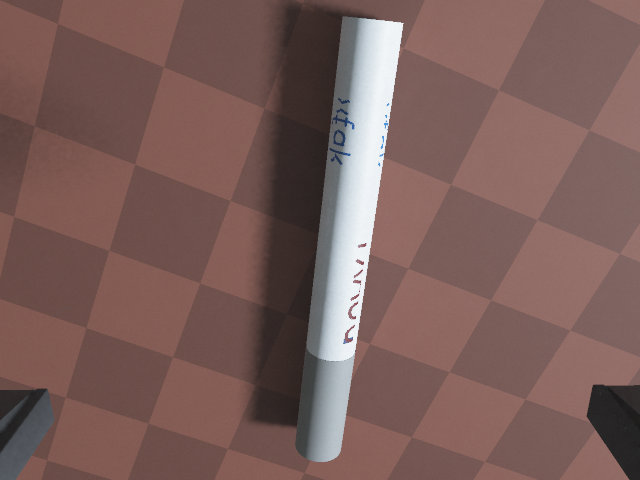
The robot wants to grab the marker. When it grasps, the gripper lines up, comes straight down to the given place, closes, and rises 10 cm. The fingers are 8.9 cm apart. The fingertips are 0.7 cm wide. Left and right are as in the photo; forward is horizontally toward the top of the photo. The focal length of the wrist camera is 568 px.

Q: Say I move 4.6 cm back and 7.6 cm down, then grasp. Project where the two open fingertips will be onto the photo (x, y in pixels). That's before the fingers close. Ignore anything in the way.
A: [180, 373] and [458, 371]

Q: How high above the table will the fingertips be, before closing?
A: 1.4 cm

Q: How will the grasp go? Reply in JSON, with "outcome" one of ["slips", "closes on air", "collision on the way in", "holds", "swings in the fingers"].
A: {"outcome": "slips"}

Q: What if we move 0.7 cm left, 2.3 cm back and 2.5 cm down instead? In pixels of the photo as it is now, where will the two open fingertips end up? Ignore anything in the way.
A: [89, 416] and [490, 413]

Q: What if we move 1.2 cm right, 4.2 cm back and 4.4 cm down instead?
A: [198, 430] and [532, 427]
